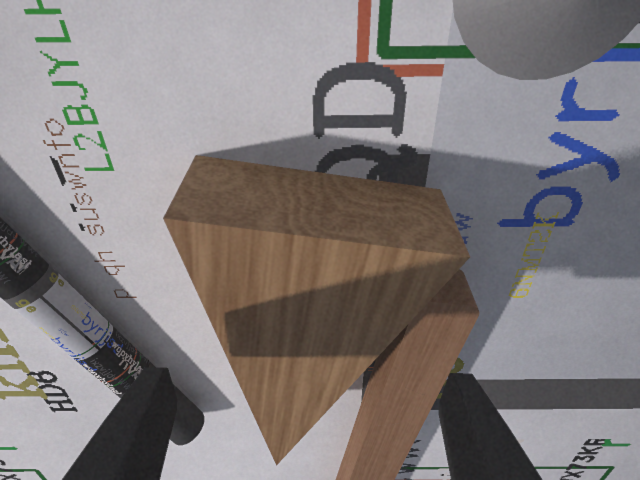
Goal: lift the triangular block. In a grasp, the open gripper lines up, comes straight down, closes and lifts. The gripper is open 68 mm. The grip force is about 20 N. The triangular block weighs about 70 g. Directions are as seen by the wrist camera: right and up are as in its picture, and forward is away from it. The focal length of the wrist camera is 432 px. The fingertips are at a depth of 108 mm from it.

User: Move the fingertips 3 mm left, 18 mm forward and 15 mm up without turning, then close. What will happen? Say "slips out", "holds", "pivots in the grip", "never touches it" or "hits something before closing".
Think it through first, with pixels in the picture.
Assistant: Open fingertips: (183, 313) and (415, 318)
Their height above the table: 21 mm
Way in: clear.
The fingers overlap it by 10 mm from their tips.
Width at the pads: 52 mm
Once gripped, the pads press on it about 20° from head-on.
Weight: about 70 g
Center of mass: (303, 301), 1 mm horizontally from the middle of where it's gripped
The pads can hold that.
Answer: holds
